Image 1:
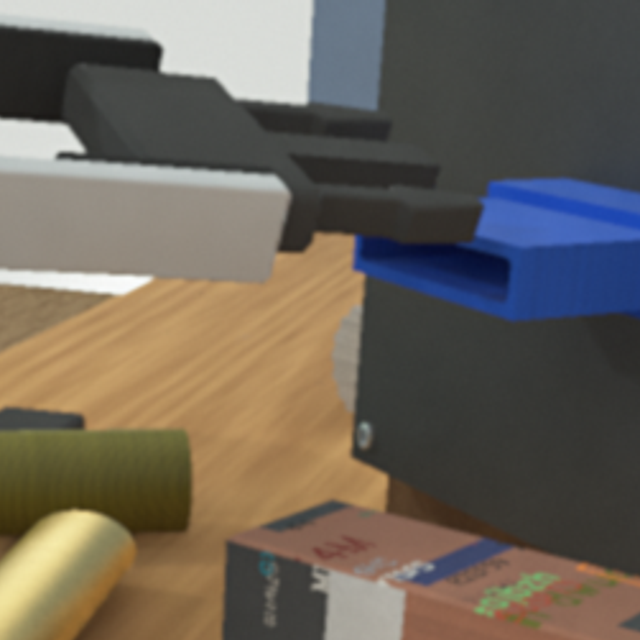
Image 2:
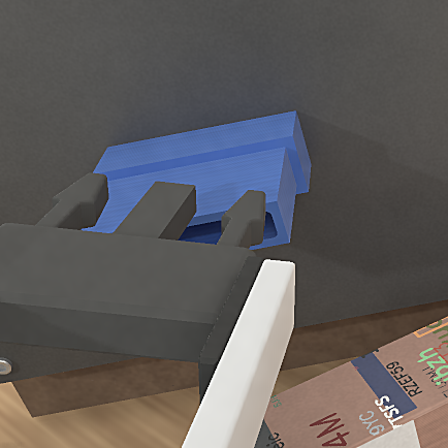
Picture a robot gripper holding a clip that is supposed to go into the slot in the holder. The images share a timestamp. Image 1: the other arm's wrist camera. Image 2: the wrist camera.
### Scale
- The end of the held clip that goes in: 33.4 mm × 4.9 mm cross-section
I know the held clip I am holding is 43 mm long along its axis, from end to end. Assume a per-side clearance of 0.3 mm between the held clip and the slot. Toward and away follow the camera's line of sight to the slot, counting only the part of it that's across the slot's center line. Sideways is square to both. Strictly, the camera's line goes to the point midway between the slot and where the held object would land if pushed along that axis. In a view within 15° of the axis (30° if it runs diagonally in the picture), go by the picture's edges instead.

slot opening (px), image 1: [430, 259]
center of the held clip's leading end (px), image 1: [425, 174]
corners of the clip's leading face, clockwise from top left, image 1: [383, 110], [485, 205], [472, 244], [372, 147]
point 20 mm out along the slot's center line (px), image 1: [298, 267]
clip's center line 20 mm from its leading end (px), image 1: [281, 163]
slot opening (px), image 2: [182, 241]
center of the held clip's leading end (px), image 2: [177, 195]
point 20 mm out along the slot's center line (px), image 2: [162, 303]
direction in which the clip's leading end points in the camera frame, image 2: [0.03, -0.49, 0.87]
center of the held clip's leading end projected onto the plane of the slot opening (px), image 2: [181, 183]
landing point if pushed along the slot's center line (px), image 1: [454, 173]
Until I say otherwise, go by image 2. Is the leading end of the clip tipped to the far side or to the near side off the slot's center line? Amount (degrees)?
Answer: far side, 1 degree
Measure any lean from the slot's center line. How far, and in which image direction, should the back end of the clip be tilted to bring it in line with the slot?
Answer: 7° to the right
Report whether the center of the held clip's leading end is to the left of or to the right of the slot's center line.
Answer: left
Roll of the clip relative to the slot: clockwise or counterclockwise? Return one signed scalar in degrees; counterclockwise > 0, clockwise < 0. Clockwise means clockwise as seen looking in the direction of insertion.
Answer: -16
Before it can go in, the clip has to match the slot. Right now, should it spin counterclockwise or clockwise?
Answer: counterclockwise
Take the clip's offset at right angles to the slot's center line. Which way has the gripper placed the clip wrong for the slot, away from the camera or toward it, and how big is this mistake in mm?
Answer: Toward the camera, 11.1 mm.
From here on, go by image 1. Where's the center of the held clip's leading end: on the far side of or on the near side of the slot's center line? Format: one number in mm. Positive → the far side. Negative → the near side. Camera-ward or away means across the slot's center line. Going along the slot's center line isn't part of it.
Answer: -5.3
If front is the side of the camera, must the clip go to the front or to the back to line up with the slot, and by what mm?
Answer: To the back, 5.3 mm.
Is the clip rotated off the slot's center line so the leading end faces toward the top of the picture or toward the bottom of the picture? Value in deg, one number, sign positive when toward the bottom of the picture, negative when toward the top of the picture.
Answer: 6
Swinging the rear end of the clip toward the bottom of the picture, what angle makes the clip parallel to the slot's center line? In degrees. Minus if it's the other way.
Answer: 6
